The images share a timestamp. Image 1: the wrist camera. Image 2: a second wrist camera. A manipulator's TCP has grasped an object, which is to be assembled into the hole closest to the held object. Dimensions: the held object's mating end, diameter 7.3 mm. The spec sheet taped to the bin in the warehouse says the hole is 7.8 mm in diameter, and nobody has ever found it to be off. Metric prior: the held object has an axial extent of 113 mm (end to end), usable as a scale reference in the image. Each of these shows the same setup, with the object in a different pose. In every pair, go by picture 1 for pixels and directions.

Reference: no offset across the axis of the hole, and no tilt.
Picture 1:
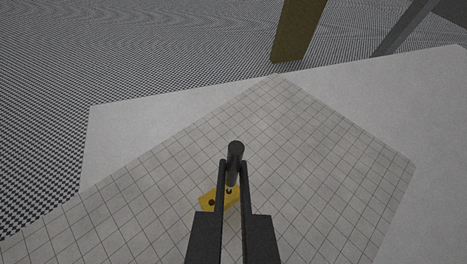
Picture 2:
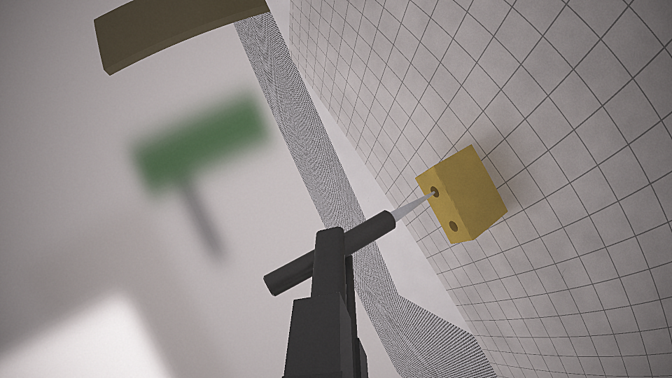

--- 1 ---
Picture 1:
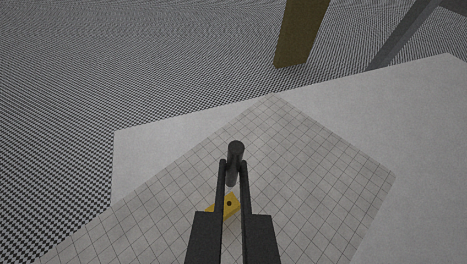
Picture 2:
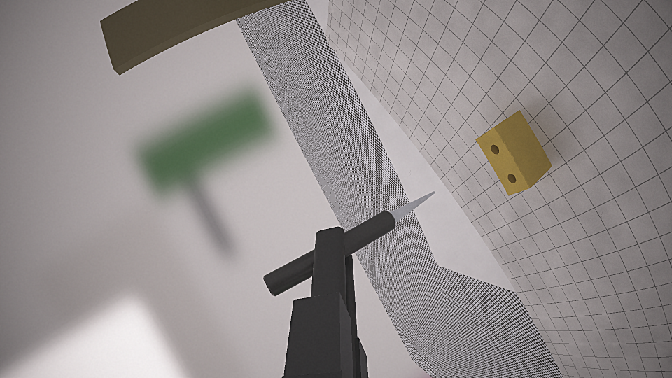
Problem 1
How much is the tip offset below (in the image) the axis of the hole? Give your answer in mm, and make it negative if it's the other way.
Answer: -0.3
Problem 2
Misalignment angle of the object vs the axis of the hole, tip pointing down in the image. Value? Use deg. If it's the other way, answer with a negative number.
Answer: -0.6
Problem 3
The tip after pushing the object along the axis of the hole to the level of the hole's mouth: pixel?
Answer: [229, 203]
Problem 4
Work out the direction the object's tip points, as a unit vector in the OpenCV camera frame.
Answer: [-0.07, 0.56, 0.83]

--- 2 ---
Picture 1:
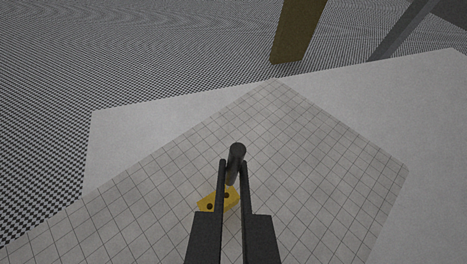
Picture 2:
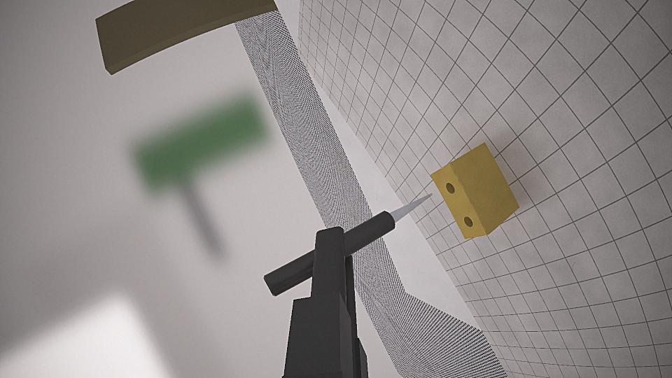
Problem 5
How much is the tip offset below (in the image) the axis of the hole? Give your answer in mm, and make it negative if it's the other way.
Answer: -4.9
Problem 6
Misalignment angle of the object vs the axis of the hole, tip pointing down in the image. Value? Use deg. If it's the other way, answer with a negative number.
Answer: -2.3
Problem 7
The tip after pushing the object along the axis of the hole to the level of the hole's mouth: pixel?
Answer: [226, 191]
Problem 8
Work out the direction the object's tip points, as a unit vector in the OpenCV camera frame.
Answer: [-0.10, 0.52, 0.85]
